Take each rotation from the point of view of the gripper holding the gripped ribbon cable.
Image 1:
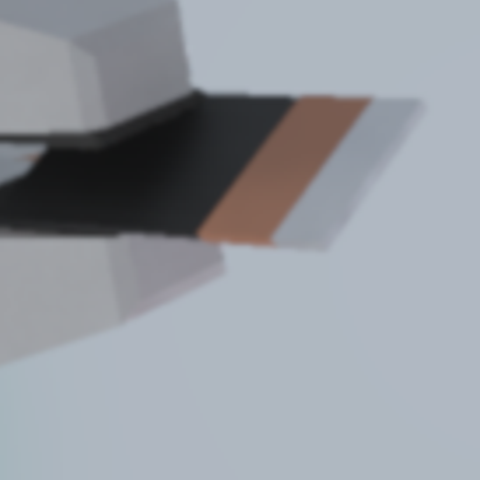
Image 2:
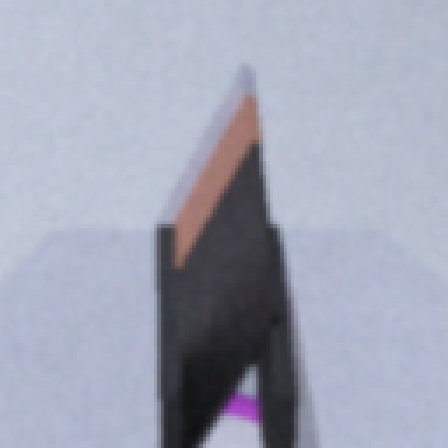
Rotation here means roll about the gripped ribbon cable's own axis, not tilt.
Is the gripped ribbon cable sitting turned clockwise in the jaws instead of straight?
yes
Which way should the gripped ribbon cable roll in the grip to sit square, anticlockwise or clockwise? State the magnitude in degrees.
24.9° anticlockwise
